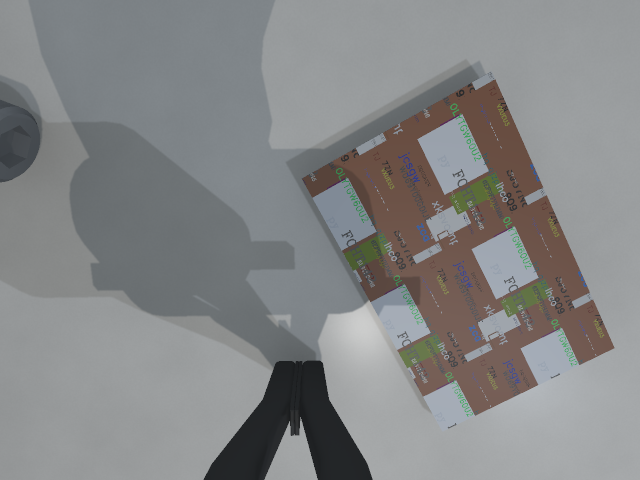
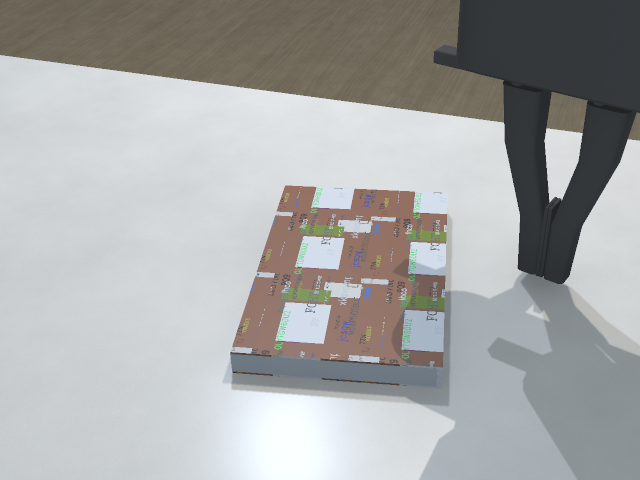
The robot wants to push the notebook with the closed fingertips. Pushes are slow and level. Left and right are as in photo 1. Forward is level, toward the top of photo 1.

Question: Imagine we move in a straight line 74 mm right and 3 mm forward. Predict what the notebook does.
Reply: It slides, and turns counterclockwise by about 20° (seen from above).
